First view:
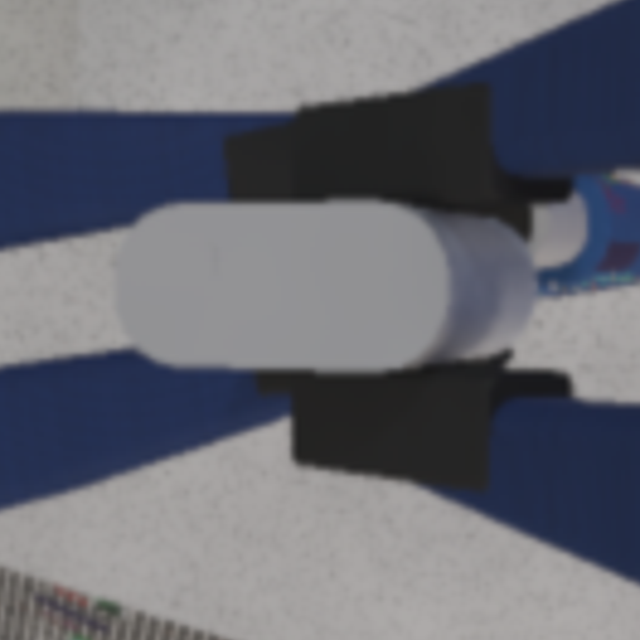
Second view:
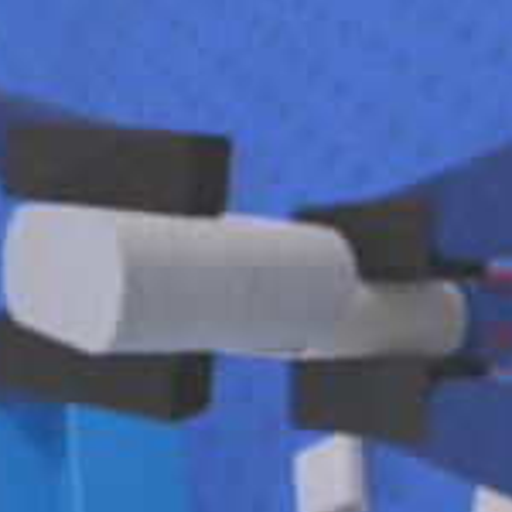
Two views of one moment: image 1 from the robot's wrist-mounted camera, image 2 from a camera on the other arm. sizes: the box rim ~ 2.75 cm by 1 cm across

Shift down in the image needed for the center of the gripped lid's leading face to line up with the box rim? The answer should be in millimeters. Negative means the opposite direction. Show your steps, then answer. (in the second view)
Leading end at (278, 277), box rim at (265, 317)
Gap along the axis ≈ 0.7 mm
Pushed straight on, it lands at (283, 277)
Its miss has a component of 40.2 px up in the image
Scale that way ≈ 7.67 px/mm
Offset = 40.2 / 7.67 = 5.2 mm
Answer: +5.2
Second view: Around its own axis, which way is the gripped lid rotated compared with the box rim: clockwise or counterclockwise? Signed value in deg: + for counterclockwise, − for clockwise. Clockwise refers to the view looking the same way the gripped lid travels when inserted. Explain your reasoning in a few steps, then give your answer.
Across its leading end, its midline runs from (273, 333) to (283, 221)
Matched to the box rim, that would run from (279, 333) to (278, 221)
So it's rolled about 9° clockwise
Answer: -9
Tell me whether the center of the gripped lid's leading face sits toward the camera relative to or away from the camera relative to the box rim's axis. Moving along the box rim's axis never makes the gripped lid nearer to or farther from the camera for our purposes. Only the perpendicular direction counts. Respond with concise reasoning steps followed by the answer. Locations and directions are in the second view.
The second view: leading end at (278, 277), box rim at (265, 317)
The first view: leading end at (389, 286), box rim at (421, 232)
Let g be the gap along the axis, d the offset away from the second view's camera, and s the offset downward in the second view
s ≈ -5.2 mm
In the second view it looks -1.6 mm out along the axis: 0.83 g + 0.55 d + 0.01 s = -1.6
In the first view it looks 3.0 mm out along the axis: 0.27 g - 0.94 d + 0.19 s = 3.0
Solving: g = 0.8 mm, d = -4.0 mm
Answer: Toward
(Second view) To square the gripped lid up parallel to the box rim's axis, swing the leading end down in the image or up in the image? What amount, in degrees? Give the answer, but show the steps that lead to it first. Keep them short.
Leading end at (278, 277)
30 mm back along its center line: (67, 274)
If it were straight, that would be at (64, 269)
The difference has a component of 5.0 px down in the image
At about 8.66 px/mm, that's 5.0 / 8.66 = 0.6 mm
Its rear end leans asin(0.6 / 30) = 1° that way, so its leading end points up in the image
Answer: Down, 1°
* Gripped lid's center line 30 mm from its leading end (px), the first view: (280, 285)
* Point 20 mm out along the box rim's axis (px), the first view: (364, 228)
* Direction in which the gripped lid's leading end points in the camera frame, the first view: [0.43, 0.05, 0.90]
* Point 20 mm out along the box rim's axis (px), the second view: (129, 315)
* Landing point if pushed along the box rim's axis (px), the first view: (391, 286)
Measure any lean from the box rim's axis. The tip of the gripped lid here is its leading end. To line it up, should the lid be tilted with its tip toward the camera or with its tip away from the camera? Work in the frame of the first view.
Tilt it 2° with its tip away from the camera.
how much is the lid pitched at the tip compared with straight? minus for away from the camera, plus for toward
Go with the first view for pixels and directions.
+2°
